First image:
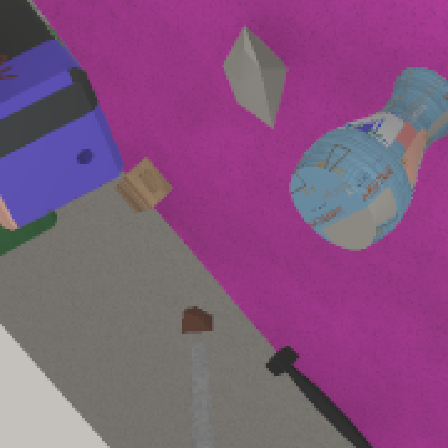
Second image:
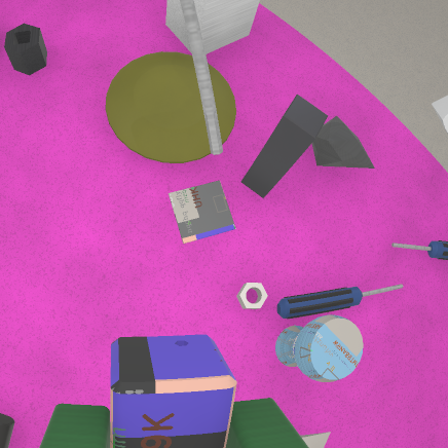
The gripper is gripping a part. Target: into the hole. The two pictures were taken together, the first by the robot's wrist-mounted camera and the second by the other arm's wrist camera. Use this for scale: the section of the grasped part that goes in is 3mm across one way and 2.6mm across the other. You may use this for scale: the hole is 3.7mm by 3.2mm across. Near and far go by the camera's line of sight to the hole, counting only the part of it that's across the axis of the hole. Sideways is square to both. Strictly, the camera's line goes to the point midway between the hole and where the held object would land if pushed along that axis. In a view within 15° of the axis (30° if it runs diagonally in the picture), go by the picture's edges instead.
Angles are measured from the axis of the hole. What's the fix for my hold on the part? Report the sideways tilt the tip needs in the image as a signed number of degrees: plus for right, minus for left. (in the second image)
-9°
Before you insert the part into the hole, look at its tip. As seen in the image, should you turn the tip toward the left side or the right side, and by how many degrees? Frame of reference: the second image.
The left side, 9 degrees
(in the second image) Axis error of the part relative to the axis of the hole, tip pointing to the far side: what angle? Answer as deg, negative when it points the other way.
+21
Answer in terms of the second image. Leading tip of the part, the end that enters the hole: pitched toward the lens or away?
Away
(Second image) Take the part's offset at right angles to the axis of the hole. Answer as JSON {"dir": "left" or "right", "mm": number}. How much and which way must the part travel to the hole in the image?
{"dir": "left", "mm": 7}
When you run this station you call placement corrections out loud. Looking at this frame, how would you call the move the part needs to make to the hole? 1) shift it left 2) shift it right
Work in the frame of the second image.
1
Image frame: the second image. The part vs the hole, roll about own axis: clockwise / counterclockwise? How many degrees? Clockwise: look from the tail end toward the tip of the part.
Can't tell exactly from this view: somewhere between 41° clockwise and 4° clockwise. I'd look again from closer, or from another side.
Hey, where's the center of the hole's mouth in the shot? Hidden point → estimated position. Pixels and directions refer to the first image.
(85, 156)
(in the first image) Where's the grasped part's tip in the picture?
(197, 348)
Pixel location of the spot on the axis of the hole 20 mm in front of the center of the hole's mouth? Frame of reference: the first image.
(122, 216)
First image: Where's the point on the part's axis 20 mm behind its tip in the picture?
(202, 435)
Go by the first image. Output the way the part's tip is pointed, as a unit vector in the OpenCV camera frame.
[0.07, -0.41, 0.91]
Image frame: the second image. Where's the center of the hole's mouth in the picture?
(181, 343)
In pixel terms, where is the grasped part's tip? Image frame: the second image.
(217, 152)
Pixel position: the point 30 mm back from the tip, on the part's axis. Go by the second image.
(192, 26)
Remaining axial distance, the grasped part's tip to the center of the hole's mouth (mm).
48 mm
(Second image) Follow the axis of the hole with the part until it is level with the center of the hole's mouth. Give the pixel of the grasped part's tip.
(208, 342)
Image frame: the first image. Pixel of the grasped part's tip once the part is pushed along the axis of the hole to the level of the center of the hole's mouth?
(95, 184)
